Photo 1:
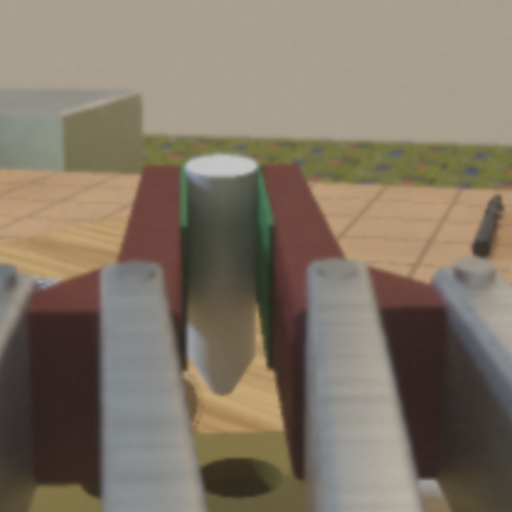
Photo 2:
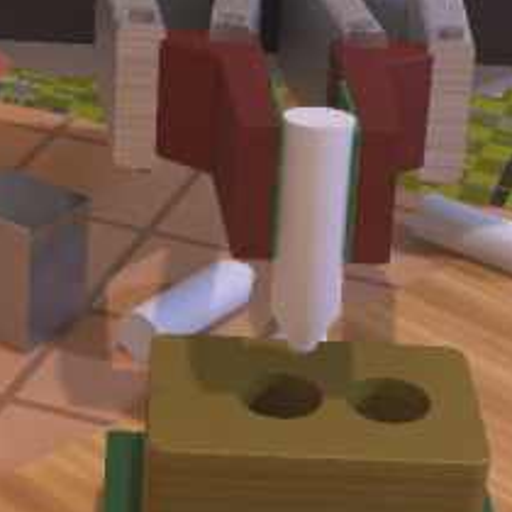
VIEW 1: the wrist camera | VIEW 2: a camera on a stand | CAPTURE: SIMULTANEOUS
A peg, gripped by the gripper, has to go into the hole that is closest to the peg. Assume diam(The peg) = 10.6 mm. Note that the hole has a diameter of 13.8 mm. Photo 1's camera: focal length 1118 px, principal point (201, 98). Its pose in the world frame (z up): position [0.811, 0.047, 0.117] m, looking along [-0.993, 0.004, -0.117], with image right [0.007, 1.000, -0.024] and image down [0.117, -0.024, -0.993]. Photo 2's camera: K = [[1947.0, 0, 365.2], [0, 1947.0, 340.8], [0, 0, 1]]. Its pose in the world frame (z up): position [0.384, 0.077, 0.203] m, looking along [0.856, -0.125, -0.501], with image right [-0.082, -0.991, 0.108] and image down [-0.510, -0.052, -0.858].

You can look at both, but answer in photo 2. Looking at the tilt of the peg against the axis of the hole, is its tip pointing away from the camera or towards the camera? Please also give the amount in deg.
towards, 7°
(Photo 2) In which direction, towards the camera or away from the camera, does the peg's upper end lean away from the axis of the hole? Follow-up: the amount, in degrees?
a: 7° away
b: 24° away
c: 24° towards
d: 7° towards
a
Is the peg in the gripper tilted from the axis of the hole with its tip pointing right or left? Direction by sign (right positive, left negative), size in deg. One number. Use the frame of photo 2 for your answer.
2
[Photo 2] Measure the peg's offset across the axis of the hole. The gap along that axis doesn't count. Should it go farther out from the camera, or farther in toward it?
Farther out from the camera, 4.7 mm.
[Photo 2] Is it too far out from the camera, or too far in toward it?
Too far in toward the camera, 4.7 mm.
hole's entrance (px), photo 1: (238, 476)
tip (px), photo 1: (222, 390)
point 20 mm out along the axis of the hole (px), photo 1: (236, 351)
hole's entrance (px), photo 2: (280, 395)
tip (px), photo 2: (302, 347)
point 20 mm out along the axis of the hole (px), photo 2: (291, 286)
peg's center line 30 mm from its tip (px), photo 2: (316, 162)
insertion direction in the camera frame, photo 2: [-0.11, 0.86, 0.50]
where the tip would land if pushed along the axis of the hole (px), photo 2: (295, 412)
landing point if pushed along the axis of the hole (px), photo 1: (223, 463)
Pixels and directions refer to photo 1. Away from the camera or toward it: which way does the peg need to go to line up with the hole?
toward
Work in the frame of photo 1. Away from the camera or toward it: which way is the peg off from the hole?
away
